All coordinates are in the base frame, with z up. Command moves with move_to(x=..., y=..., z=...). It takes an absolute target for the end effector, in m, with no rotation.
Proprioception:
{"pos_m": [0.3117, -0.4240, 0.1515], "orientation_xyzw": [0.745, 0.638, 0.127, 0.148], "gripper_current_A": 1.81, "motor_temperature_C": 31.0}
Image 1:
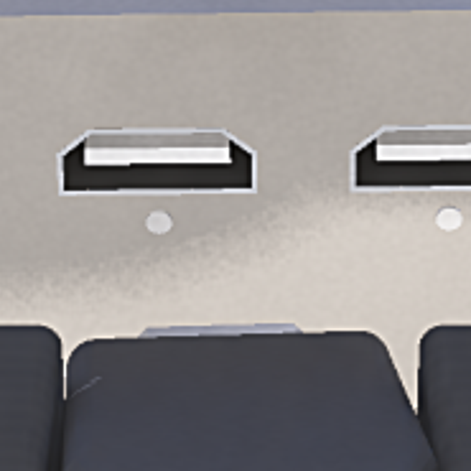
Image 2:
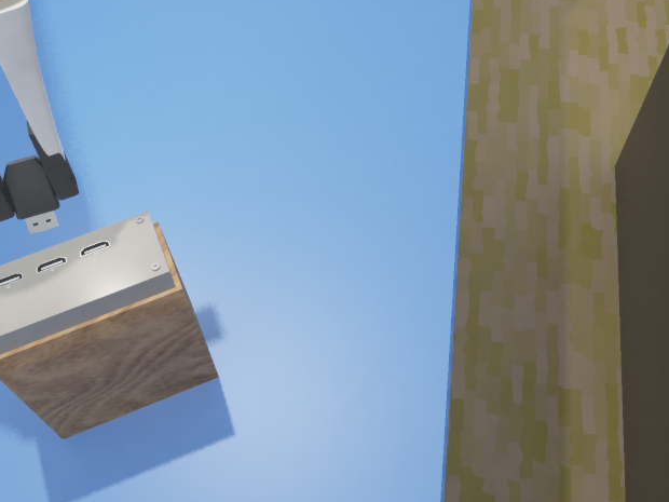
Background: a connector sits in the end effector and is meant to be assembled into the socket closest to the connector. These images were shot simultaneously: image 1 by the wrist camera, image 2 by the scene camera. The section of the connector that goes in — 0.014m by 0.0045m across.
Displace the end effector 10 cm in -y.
move_to(x=0.3117, y=-0.5240, z=0.1515)

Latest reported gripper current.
1.81 A
